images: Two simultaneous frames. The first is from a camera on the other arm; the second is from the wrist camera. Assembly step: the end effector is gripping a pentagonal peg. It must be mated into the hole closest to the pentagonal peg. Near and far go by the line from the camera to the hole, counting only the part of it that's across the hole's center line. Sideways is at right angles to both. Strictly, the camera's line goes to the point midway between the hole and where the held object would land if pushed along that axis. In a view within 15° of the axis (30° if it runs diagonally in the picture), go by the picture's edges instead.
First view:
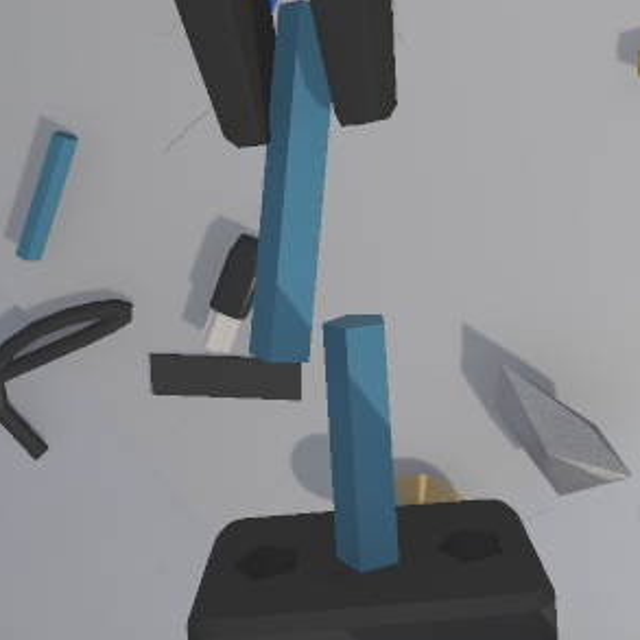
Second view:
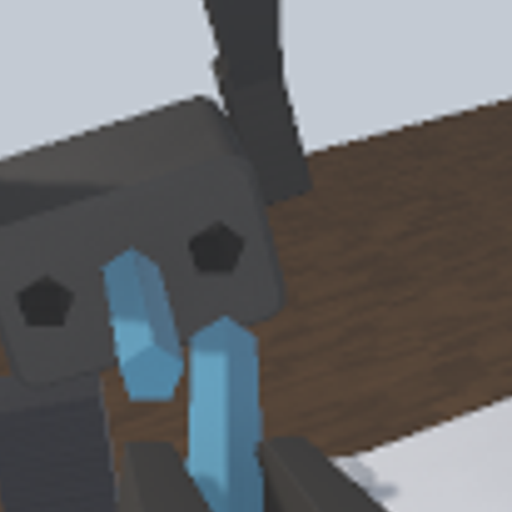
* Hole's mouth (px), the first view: (268, 561)
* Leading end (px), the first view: (282, 355)
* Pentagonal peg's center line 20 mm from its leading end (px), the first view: (294, 215)
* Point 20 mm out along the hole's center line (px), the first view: (259, 420)
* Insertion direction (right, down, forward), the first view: [0.06, 1.00, 0.01]
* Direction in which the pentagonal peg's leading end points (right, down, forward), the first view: [-0.09, 1.00, 0.01]
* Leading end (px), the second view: (224, 346)
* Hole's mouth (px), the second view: (216, 250)
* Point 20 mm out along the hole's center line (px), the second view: (236, 303)
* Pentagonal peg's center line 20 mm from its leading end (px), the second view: (224, 422)
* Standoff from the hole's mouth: 0.0286 m
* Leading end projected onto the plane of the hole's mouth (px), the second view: (197, 265)
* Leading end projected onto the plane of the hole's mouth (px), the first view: (294, 554)
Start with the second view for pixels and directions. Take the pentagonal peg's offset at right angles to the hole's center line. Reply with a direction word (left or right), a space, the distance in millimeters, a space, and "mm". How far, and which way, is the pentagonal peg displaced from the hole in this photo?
left 3.7 mm
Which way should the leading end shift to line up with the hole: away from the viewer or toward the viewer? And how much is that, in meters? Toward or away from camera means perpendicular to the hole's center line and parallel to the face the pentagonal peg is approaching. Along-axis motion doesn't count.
0.0012 m toward
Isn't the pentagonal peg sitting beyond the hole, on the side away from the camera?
Yes
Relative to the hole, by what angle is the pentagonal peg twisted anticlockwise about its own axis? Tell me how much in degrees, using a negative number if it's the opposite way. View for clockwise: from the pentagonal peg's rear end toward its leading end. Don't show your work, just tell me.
2
